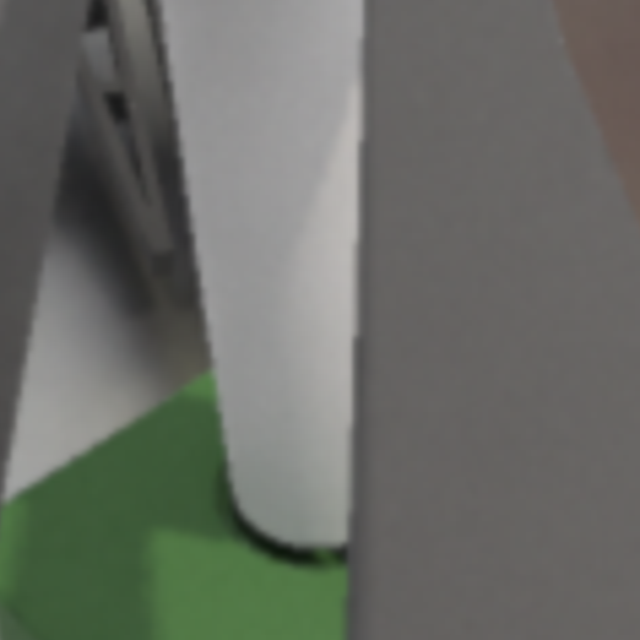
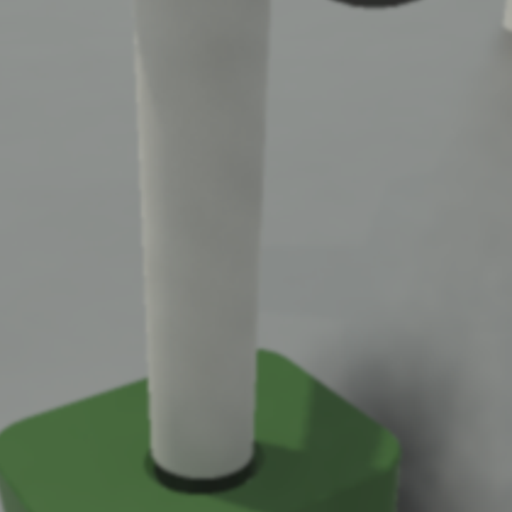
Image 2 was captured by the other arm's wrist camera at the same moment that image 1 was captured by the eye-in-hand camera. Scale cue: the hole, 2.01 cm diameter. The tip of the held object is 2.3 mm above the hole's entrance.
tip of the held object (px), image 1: (320, 477)
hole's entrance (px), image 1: (318, 490)
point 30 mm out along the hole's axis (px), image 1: (318, 311)
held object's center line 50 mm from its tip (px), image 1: (288, 158)
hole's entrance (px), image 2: (204, 458)
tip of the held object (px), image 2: (202, 448)
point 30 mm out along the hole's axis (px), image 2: (193, 317)
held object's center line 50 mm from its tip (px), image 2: (202, 185)
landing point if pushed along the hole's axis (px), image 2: (203, 458)
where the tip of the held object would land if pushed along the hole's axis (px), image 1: (320, 490)
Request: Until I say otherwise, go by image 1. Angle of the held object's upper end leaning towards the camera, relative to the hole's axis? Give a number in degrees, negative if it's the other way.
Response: 1.4
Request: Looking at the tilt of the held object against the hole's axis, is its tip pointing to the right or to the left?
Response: right
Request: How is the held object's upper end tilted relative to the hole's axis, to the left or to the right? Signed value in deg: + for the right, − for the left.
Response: -3.5
